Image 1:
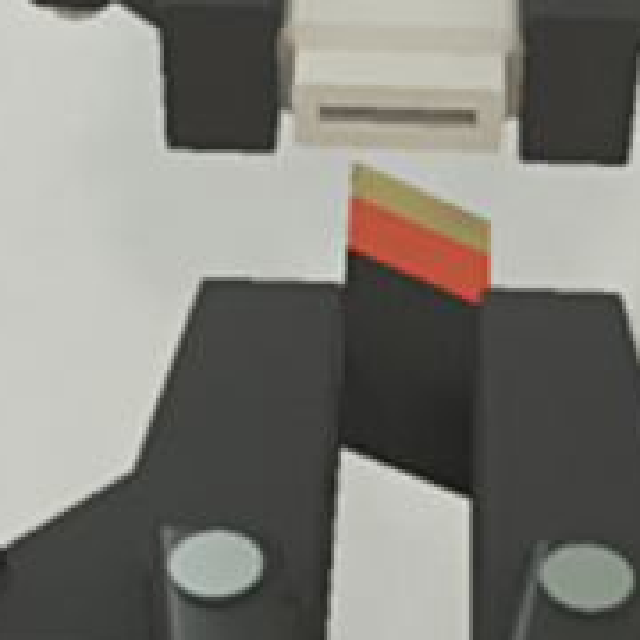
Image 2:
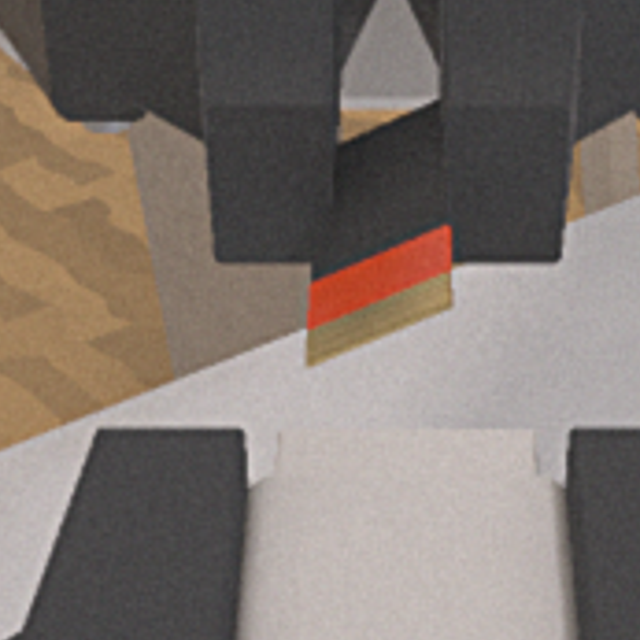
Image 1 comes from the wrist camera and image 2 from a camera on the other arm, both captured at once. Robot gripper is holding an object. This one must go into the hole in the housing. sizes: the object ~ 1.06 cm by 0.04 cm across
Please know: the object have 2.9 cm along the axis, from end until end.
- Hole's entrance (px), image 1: (398, 118)
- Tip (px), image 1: (421, 193)
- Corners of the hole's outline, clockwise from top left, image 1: (319, 107), (476, 113), (475, 129), (319, 123)
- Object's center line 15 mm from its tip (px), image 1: (417, 326)
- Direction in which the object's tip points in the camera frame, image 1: [0.02, -0.65, 0.76]
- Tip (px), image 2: (377, 336)
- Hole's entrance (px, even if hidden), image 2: (406, 465)
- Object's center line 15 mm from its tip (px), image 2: (380, 220)
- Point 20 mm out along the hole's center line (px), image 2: (406, 289)
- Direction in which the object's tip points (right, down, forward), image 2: [0.00, 0.64, -0.77]
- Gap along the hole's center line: 12.0 mm
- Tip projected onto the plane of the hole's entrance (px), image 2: (375, 446)
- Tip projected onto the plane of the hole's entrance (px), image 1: (424, 102)

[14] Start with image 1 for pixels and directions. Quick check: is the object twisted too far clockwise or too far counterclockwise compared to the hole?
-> clockwise

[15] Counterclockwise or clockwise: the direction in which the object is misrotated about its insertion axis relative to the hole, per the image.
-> clockwise

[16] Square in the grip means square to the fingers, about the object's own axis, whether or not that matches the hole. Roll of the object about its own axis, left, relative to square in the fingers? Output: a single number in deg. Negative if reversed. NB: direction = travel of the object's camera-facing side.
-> -26.2

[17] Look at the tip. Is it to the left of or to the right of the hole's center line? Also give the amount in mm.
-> 1.9 mm right

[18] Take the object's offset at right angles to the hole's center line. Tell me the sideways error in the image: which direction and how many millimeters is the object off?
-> Right, 1.9 mm

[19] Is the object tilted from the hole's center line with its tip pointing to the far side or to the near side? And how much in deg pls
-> 0.9° to the near side

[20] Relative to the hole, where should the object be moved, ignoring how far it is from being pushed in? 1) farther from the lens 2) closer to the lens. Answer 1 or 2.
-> 1

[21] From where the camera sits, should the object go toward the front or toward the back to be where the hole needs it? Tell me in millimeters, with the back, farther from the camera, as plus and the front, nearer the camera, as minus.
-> +1.4 mm
